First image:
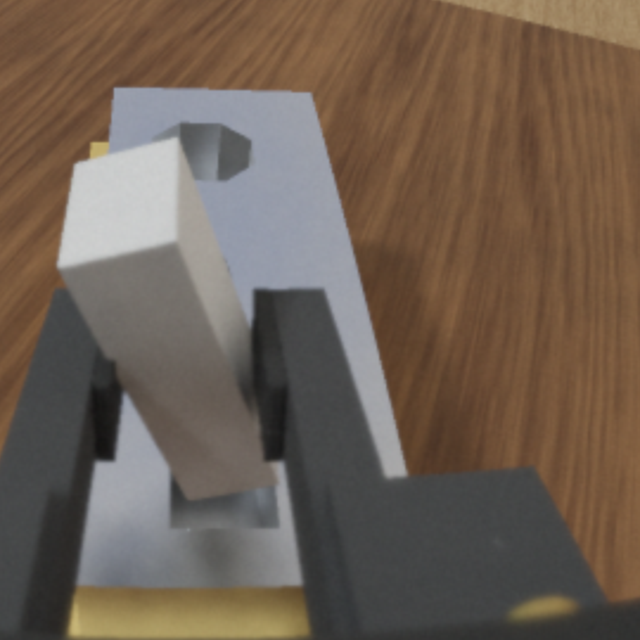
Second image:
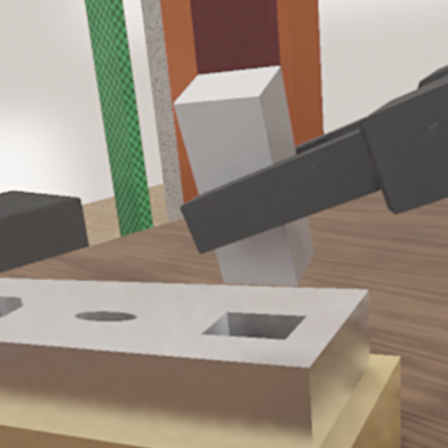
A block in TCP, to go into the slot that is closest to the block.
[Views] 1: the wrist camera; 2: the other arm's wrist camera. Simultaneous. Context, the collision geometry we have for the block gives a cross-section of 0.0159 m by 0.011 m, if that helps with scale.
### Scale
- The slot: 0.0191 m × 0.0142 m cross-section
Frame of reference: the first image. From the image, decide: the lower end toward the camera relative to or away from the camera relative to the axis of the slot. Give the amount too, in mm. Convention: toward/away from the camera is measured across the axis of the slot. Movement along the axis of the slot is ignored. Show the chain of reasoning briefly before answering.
The first image: lower end at [231, 439], slot at [221, 470]
The second image: lower end at [268, 268], slot at [254, 325]
Let g be the gap along the axis, d the offset away from the first image's camera, and s the offset to the right in the first image
s ≈ 0.7 mm
In the first image it looks 3.9 mm out along the axis: 0.58 g + 0.82 d = 3.9
In the second image it looks 11.3 mm out along the axis: 0.94 g + 0.19 d + 0.3 s = 11.3
Solving: g = 12.6 mm, d = -4.2 mm
So: 4.2 mm toward
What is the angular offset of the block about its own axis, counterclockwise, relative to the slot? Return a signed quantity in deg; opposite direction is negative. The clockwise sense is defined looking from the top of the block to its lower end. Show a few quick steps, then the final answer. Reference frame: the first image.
Across its lower end, its midline runs from [188, 447] to [275, 431]
Matched to the slot, that would run from [188, 448] to [275, 430]
So it's rolled about 1° clockwise
So: -1
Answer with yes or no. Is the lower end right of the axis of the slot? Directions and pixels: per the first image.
yes
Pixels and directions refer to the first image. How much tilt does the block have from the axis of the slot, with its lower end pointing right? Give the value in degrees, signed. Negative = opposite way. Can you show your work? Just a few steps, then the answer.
Lower end at [231, 439]
30 mm back along its center line: [151, 267]
If it were straight, that would be at [254, 256]
The difference has a component of 100.4 px left
At about 10.08 px/mm, that's 100.4 / 10.08 = 10.0 mm
Its top leans asin(10.0 / 30) = 19° that way, so its lower end points right
So: 19
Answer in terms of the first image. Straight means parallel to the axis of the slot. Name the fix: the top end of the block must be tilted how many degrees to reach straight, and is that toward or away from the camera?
3 degrees away from the camera
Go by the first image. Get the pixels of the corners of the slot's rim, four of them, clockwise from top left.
[168, 415], [268, 416], [280, 528], [169, 529]
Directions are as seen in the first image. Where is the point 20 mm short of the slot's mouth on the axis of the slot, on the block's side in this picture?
[233, 374]
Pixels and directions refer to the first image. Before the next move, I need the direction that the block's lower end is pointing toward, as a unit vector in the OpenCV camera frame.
[0.29, 0.79, 0.54]
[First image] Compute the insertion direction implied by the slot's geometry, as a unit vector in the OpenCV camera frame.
[-0.04, 0.83, 0.55]
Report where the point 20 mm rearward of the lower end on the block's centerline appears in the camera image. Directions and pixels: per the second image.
[249, 182]
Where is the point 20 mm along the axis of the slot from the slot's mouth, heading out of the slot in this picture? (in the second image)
[246, 234]
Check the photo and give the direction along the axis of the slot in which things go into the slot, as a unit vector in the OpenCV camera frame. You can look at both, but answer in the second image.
[0.13, 0.91, 0.39]
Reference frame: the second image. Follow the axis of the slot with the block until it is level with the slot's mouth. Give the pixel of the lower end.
[273, 326]
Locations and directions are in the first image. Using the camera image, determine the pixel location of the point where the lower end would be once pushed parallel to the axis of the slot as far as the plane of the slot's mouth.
[223, 496]
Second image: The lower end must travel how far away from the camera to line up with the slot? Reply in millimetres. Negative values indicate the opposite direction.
1.6
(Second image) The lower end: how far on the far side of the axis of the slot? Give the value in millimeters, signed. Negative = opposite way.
-1.6
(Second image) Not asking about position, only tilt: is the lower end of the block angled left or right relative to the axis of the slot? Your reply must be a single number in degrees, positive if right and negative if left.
7
